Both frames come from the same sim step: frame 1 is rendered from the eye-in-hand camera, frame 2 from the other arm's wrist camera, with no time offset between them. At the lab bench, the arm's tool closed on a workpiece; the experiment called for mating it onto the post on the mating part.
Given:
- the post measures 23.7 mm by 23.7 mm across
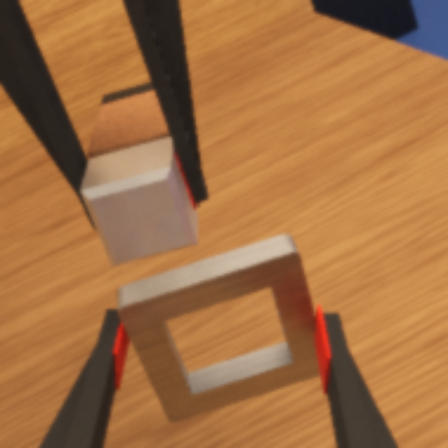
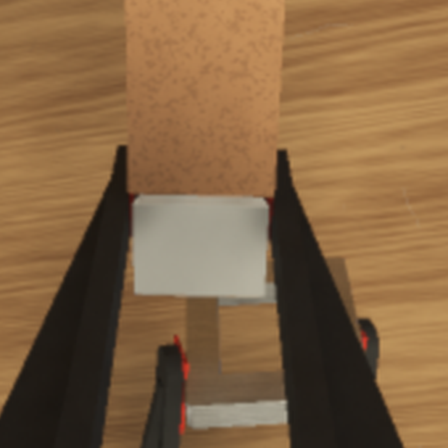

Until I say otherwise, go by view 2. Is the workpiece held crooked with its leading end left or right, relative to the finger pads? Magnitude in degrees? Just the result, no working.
left, 11°
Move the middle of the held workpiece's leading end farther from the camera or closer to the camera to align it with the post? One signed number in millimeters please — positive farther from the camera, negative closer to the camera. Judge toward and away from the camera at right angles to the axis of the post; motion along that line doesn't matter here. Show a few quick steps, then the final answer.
View 2: leading end at (271, 324), post at (199, 262)
View 1: leading end at (224, 322), post at (140, 222)
Let g be the gap along the axis, d the offset away from view 2's camera, and s the offset to the right in view 2
s ≈ 15.5 mm
In view 2 it looks 12.9 mm out along the axis: 0.8 g - 0.61 d + 0.04 s = 12.9
In view 1 it looks 20.4 mm out along the axis: 0.5 g + 0.77 d - 0.4 s = 20.4
Solving: g = 27.9 mm, d = 16.4 mm
Answer: -16.4
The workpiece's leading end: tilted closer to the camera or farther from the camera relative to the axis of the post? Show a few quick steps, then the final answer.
Leading end at (271, 324)
10 mm back along its center line: (273, 355)
If it were straight, that would be at (269, 359)
The difference has a component of 4.6 px farther from the camera
At about 3.25 px/mm, that's 4.6 / 3.25 = 1.4 mm
Its rear end leans asin(1.4 / 10) = 8° that way, so its leading end points closer to the camera
Answer: closer
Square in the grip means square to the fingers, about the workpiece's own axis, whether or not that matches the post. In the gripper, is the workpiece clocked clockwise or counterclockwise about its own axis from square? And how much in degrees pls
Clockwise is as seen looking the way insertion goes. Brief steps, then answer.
Across its leading end, its midline runs from (185, 329) to (358, 319)
Square in the fingers, that would run from (188, 348) to (351, 301)
So it's rolled about 15° counterclockwise
Answer: counterclockwise, 15°
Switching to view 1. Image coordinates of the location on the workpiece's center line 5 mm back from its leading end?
(228, 338)
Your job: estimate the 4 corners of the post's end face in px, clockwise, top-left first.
(89, 199), (165, 178), (188, 244), (116, 263)
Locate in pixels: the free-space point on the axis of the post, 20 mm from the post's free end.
(135, 266)
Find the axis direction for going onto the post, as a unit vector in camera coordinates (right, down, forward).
[-0.04, -0.45, 0.89]
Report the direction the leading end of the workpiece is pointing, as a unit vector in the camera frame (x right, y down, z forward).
[-0.18, -0.54, 0.82]
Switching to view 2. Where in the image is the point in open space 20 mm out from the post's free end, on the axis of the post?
(198, 344)
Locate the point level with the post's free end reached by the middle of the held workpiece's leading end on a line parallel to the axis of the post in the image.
(277, 218)
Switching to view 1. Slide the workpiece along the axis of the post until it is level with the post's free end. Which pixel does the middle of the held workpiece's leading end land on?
(219, 255)
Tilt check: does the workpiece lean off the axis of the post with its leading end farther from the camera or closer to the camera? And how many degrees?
closer, 6°
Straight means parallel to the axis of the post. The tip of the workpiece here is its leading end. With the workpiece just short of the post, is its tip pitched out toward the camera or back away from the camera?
Out toward the camera
